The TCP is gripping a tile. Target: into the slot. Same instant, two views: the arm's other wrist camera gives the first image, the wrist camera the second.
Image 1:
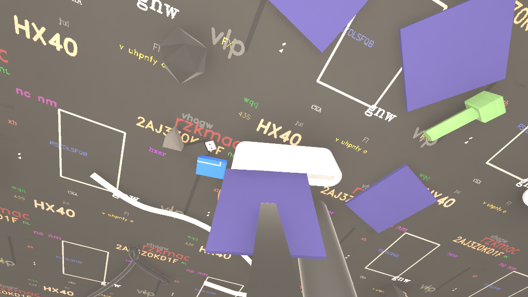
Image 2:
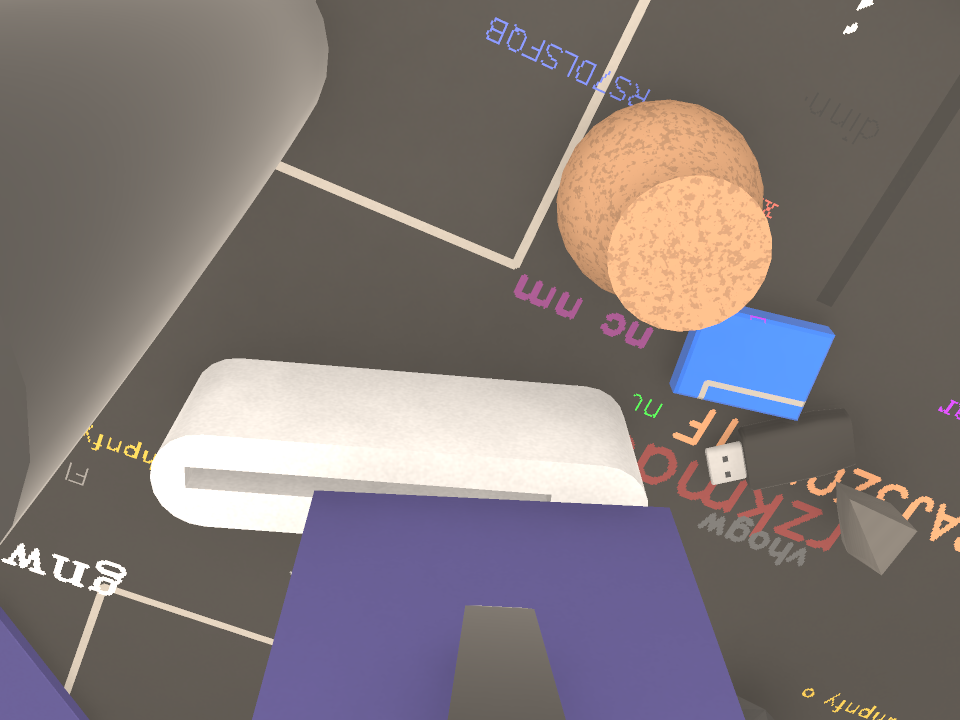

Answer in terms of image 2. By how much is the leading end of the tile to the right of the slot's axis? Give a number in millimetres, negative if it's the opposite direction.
21.0

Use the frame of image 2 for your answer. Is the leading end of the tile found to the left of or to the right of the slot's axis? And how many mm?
right, 21.0 mm
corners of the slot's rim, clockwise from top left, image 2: [184, 466], [551, 494], [548, 515], [185, 487]

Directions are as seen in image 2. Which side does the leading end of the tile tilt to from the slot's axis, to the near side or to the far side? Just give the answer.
far side

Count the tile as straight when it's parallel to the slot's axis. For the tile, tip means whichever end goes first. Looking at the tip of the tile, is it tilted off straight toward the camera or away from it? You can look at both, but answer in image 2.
Away
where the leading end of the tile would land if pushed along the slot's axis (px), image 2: [492, 504]
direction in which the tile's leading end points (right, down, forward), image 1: [0.01, -0.53, 0.84]
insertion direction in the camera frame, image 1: [0.01, -0.50, 0.87]
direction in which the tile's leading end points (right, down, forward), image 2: [-0.01, -0.39, 0.92]
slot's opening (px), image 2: [369, 491]
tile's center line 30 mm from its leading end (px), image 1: [266, 201]
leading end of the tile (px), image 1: [266, 172]
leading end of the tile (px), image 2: [492, 505]
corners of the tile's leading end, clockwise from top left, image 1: [226, 168], [306, 173], [306, 176], [226, 171]
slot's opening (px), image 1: [293, 174]
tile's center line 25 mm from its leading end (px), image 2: [496, 595]
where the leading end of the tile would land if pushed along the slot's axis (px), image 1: [266, 171]

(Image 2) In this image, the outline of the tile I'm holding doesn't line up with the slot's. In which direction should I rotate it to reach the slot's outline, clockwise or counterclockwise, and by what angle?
Clockwise, 1.7°.

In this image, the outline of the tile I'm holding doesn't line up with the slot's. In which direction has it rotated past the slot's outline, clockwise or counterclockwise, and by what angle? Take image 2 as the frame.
Counterclockwise, 1.7°.
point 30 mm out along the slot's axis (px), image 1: [299, 203]

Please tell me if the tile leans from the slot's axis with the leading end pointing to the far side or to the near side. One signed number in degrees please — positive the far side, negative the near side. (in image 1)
-2.2

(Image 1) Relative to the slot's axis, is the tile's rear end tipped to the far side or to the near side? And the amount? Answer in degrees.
far side, 2.2 degrees
